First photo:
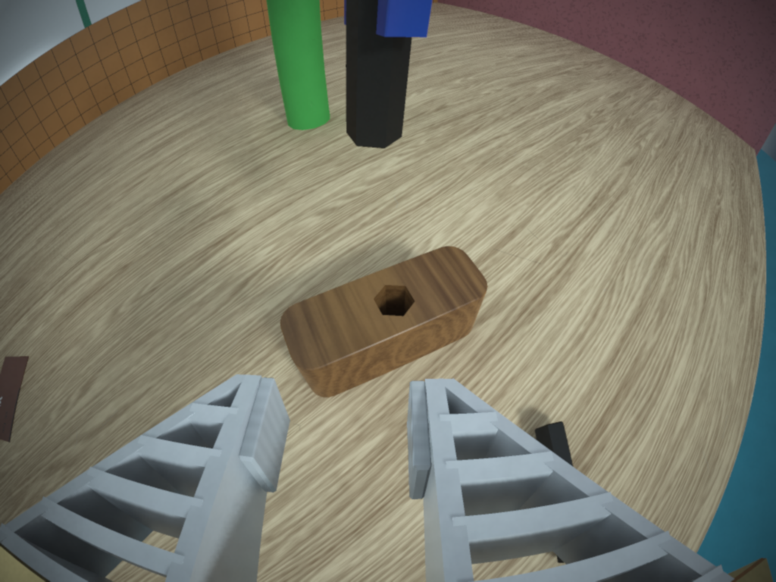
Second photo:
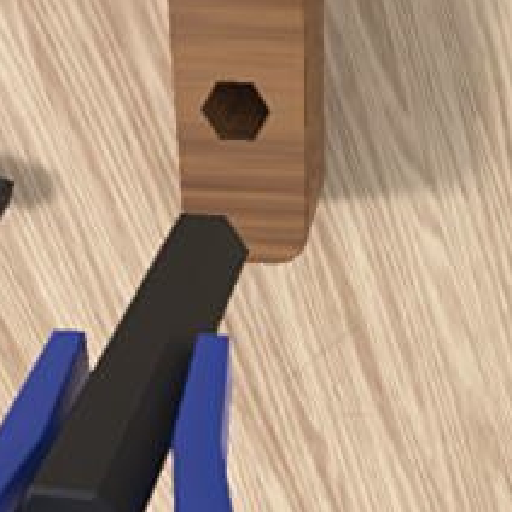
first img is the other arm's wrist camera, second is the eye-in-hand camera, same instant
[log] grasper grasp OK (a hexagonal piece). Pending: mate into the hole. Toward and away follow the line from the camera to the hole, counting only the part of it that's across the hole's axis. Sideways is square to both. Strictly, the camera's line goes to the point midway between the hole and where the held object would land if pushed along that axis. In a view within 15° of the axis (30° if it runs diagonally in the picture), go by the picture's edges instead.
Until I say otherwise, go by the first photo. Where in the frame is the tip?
[373, 136]

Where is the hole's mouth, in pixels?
[394, 300]

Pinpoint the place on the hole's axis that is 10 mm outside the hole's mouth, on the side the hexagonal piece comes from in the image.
[394, 289]

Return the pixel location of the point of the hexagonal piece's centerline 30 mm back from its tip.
[377, 55]

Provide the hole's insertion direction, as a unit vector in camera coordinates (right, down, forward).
[0.01, 0.55, 0.84]

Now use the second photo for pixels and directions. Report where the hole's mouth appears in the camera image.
[235, 111]

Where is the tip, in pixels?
[206, 245]

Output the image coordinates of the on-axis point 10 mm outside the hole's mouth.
[229, 122]

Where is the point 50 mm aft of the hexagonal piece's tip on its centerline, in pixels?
[134, 398]

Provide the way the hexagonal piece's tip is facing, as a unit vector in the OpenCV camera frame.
[0.11, -0.47, 0.88]

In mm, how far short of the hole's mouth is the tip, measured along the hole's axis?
89.5 mm

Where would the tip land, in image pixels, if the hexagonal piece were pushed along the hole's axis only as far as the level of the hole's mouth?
[274, 106]

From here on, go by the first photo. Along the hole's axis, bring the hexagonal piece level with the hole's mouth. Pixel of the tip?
[381, 285]

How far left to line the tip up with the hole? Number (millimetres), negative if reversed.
-6.6

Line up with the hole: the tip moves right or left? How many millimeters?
right, 6.6 mm

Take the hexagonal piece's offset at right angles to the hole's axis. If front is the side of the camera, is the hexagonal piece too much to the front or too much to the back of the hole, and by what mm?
Too much to the back, 9.8 mm.

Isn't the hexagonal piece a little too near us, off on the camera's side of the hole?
No

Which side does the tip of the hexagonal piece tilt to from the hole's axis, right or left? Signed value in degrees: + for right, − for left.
-4.2
